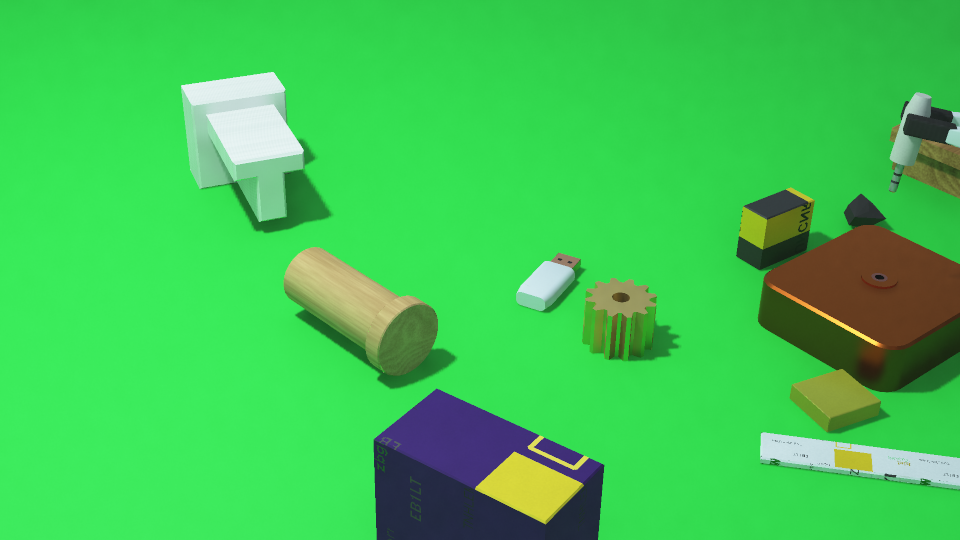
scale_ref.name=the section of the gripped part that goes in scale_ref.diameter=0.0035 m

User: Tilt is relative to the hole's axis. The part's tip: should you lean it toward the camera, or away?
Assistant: away
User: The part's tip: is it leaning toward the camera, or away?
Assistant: toward
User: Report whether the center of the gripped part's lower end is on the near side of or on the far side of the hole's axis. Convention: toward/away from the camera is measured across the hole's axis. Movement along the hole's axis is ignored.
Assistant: near side
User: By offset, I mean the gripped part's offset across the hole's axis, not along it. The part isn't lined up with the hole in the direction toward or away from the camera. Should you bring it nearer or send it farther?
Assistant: Farther
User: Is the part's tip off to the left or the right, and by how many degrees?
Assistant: The left, 6°
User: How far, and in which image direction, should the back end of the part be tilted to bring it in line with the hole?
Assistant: 6° to the left
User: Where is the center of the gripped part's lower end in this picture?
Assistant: (892, 191)
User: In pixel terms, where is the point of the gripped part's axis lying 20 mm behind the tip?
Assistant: (906, 147)
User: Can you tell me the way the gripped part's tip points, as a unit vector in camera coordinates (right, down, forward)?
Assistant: [-0.17, 0.89, 0.43]
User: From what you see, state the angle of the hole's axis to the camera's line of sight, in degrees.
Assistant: 59°
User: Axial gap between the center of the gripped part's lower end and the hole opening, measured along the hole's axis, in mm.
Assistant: 44.7 mm
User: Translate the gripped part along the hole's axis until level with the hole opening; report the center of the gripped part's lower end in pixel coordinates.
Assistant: (874, 279)
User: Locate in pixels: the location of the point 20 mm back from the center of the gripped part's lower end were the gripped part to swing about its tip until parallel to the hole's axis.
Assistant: (900, 149)
